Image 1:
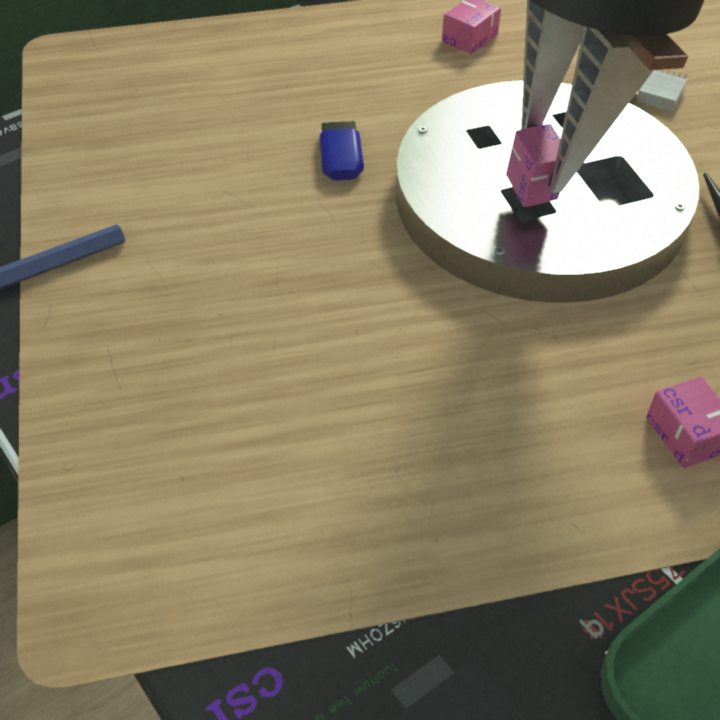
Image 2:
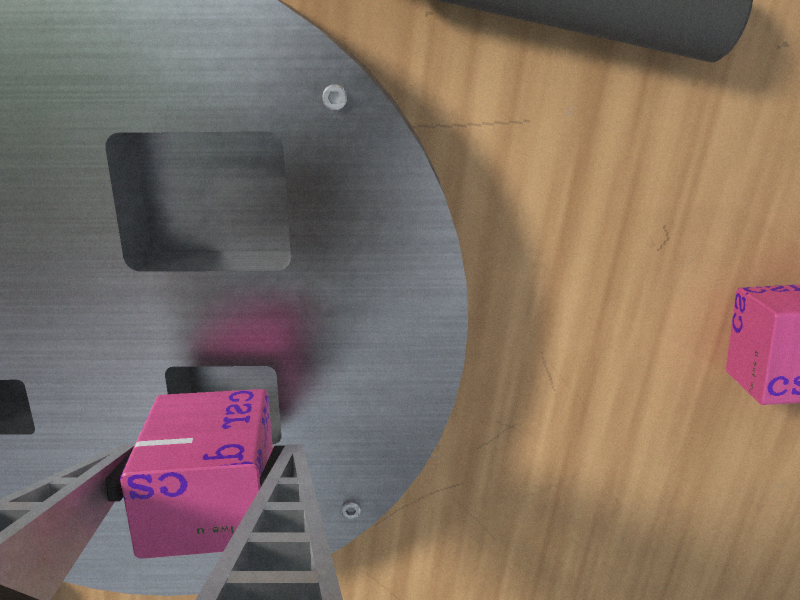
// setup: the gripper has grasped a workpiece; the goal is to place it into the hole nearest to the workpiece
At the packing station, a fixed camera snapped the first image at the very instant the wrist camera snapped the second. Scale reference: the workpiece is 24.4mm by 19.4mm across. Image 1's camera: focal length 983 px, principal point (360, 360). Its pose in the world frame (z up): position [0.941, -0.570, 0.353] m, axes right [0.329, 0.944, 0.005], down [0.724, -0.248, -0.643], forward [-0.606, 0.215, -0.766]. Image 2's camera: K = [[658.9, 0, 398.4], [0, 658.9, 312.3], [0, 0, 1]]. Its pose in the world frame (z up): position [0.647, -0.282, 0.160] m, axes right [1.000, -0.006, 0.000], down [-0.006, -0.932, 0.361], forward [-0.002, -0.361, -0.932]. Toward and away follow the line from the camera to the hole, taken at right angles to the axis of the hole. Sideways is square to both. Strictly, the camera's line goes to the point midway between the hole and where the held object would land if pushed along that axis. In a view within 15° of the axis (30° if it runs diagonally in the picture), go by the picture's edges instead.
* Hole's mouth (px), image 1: (528, 201)
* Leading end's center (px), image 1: (531, 186)
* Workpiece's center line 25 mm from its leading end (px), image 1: (541, 150)
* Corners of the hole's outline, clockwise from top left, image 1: (498, 189), (535, 181), (558, 213), (520, 222)
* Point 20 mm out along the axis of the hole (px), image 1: (533, 170)
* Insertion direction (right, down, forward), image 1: [-0.01, 0.64, 0.77]
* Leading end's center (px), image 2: (216, 429)
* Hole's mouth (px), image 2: (224, 406)
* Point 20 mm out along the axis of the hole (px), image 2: (201, 452)
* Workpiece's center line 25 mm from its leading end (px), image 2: (199, 497)
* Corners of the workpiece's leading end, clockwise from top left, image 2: (155, 394), (268, 387), (274, 461), (166, 469)
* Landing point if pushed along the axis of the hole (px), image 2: (227, 406)
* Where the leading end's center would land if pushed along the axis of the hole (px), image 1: (528, 202)
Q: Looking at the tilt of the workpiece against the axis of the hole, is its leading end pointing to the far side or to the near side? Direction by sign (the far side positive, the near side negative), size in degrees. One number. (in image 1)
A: 6
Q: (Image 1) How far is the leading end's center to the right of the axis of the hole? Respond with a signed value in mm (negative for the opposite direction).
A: 0.4
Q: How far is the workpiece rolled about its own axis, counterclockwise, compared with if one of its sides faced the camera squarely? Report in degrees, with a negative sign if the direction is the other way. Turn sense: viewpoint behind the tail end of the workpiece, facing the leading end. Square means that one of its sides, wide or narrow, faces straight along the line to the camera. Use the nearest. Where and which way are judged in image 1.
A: 35
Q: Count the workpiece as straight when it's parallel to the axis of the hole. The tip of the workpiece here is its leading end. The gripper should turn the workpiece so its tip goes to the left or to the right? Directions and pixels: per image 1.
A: So the tip goes to the right.
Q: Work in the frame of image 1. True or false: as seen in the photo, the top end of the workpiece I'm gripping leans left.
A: False
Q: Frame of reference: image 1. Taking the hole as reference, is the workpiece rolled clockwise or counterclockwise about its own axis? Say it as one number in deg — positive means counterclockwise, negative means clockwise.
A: 0
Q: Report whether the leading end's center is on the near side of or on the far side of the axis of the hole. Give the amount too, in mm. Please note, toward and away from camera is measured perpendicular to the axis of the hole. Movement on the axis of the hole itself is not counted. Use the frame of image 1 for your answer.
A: Near side, 0.7 mm
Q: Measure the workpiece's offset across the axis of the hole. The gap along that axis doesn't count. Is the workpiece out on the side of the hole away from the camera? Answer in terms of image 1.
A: No
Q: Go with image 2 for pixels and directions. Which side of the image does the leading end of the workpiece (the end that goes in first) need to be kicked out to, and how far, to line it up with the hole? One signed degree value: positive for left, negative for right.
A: -6°
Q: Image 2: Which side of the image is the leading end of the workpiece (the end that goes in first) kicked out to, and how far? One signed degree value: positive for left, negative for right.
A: 6°
